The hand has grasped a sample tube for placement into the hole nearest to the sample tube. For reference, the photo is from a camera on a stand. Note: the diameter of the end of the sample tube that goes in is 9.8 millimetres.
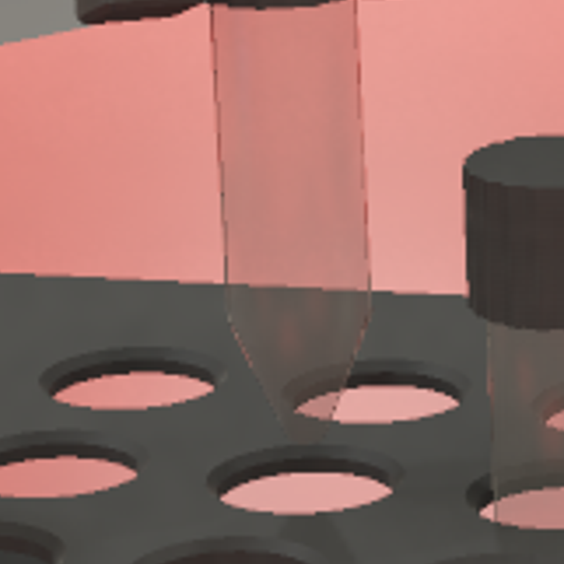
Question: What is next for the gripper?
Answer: It's lined up and straight, so push it straight in.
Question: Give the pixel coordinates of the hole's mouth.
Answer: (305, 477)
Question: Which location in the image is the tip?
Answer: (306, 438)
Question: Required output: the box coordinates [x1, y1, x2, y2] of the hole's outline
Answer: [217, 447, 393, 509]
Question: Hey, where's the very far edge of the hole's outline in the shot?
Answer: (304, 447)
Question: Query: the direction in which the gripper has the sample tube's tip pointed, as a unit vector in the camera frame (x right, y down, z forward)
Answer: [0.05, 0.96, 0.28]
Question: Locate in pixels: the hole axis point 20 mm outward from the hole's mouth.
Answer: (292, 195)
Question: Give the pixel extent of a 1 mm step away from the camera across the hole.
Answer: 5.1
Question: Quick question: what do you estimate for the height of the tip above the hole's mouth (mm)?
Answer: 3.1 mm
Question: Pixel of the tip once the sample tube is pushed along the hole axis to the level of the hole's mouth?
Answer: (308, 480)
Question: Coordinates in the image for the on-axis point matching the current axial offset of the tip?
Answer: (303, 435)
